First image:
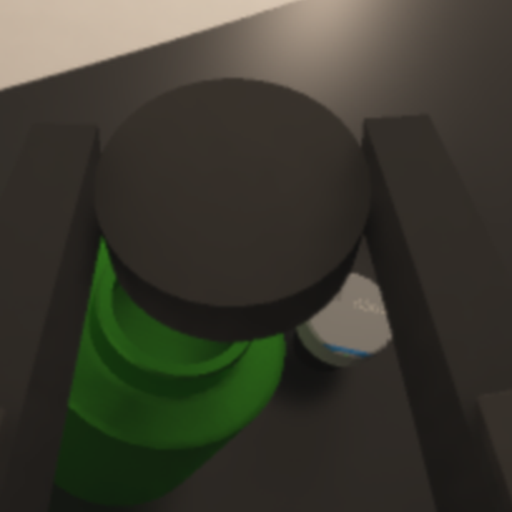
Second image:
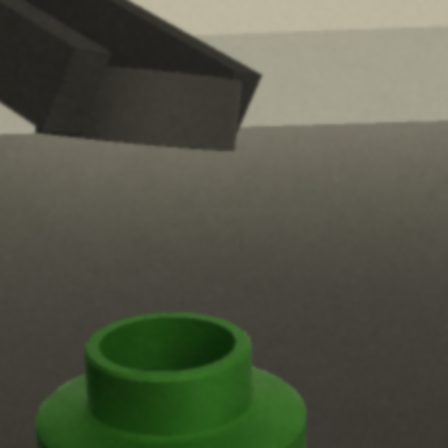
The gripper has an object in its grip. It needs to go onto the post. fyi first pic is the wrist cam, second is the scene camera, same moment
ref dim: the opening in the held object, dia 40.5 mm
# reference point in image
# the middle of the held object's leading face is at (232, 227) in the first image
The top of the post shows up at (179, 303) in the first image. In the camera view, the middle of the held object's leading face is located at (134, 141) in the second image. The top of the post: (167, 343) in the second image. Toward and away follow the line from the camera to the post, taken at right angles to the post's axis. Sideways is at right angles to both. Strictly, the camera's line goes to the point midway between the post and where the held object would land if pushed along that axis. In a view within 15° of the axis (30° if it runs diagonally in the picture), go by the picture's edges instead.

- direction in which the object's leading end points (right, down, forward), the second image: [-0.09, 0.99, 0.06]
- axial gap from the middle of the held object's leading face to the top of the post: 46.8 mm
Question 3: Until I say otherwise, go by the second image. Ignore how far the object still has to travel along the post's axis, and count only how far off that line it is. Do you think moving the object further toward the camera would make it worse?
No
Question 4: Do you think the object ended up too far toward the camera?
No
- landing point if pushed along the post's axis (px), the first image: (175, 330)
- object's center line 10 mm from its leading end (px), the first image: (232, 198)
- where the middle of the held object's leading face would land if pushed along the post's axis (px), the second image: (144, 335)
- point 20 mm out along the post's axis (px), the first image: (200, 263)
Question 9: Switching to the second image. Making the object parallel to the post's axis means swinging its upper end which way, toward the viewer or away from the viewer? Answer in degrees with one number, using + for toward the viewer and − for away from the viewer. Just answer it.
+14
